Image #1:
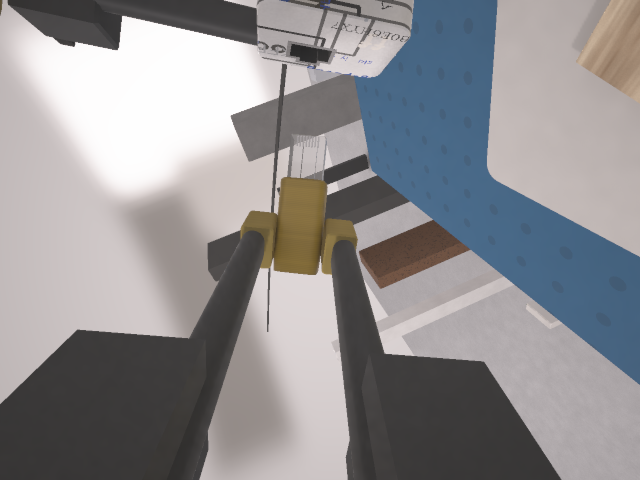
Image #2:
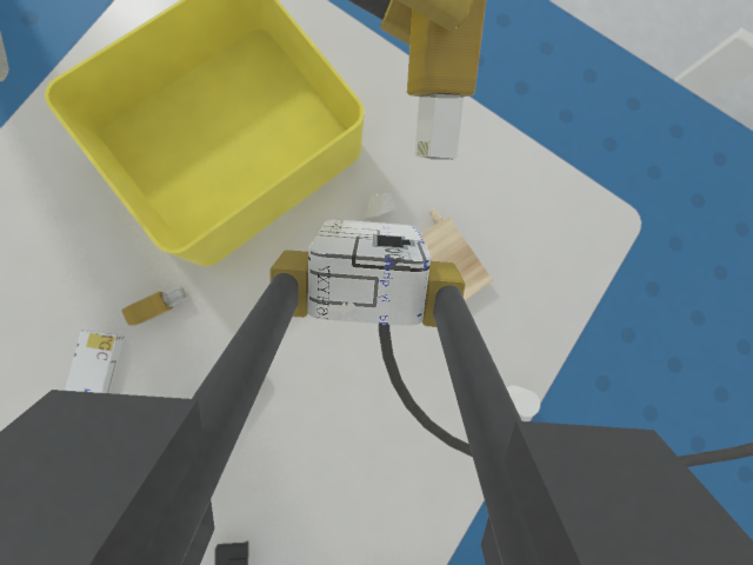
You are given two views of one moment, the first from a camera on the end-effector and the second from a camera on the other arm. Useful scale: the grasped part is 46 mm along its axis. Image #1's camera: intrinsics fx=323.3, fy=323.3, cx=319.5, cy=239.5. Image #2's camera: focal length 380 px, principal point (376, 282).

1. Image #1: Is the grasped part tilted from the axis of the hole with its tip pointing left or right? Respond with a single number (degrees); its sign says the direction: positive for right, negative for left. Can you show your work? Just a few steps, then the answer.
Tip at (309, 137)
30 mm back along its center line: (300, 225)
If it were straight, that would be at (302, 225)
The difference has a component of 1.5 px left
At about 2.91 px/mm, that's 1.5 / 2.91 = 0.5 mm
Its rear end leans asin(0.5 / 30) = 1° that way, so its tip points right
Final answer: 1

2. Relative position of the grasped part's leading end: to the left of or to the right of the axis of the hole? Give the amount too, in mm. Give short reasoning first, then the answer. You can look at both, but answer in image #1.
Tip at (309, 137), hole at (310, 53)
Gap along the axis ≈ 22.8 mm
Pushed straight in, it lands at (315, 69)
Its miss has a component of 6.2 px right
Scale that way ≈ 3.12 px/mm
Offset = 6.2 / 3.12 = 2.0 mm
Final answer: 2.0 mm right

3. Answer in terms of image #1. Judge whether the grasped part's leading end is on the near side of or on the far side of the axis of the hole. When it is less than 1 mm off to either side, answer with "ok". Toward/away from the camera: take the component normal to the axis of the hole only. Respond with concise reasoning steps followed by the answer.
Image #1: tip at (309, 137), hole at (310, 53)
Image #2: tip at (433, 157), hole at (389, 241)
Let g be the gap along the axis, d the offset away from image #1's camera, and s the offset to the right in image #1
s ≈ 2.0 mm
In image #1 it looks 24.9 mm out along the axis: 0.9 g + 0.45 d = 24.9
In image #2 it looks 9.6 mm across the axis (right is positive): 0.99 d - 0.16 s = 9.6
Solving: g = 22.7 mm, d = 10.0 mm
Final answer: Far side

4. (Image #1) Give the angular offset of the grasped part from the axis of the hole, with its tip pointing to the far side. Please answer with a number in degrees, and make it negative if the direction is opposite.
2

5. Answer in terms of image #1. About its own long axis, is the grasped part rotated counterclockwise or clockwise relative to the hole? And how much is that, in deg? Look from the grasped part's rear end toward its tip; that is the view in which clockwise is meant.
14° counterclockwise

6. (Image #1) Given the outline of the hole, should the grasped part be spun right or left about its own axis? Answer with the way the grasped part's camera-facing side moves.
Right
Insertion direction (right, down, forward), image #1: [0.09, -0.99, -0.06]
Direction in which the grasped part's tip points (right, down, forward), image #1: [0.10, -0.99, -0.02]
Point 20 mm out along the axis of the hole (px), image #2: (396, 166)
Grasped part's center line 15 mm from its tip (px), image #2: (439, 95)
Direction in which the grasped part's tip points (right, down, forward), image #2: [-0.04, 0.93, 0.37]
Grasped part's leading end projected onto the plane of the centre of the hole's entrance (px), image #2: (423, 241)
